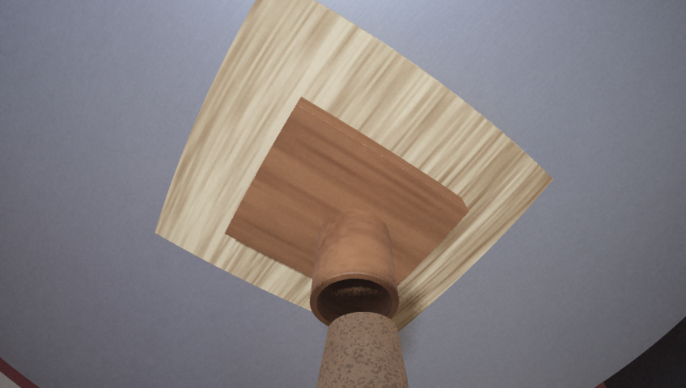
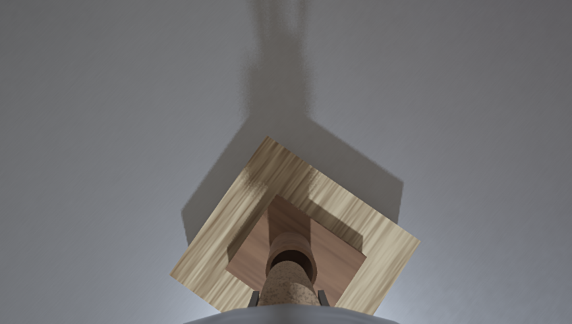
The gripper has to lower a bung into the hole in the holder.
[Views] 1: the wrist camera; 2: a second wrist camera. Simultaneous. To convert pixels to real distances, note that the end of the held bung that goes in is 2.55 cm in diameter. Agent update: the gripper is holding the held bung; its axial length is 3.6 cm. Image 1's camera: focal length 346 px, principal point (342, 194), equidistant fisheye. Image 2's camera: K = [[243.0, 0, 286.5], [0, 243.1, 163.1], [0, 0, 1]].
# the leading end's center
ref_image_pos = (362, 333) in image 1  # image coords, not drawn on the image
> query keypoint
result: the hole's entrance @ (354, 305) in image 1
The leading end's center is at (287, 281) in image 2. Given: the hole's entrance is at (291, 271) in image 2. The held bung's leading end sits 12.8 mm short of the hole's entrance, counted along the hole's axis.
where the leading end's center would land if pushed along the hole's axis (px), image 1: (361, 304)
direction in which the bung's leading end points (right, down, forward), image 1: [0.04, -0.52, 0.85]
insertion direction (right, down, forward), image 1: [0.02, -0.49, 0.87]
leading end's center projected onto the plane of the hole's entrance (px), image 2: (287, 272)
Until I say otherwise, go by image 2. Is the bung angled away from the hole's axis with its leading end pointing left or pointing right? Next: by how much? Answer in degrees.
1° left
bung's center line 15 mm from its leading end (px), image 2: (287, 294)
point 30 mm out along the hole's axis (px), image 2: (292, 296)
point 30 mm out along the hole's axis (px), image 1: (354, 380)
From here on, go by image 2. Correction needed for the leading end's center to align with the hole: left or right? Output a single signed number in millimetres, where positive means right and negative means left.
2.5
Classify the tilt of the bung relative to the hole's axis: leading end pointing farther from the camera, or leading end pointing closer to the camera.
farther
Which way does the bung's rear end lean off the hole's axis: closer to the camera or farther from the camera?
closer
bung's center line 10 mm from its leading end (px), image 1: (362, 359)
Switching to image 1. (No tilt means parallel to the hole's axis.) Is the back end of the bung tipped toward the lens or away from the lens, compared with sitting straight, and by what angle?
Away from the lens, 2°
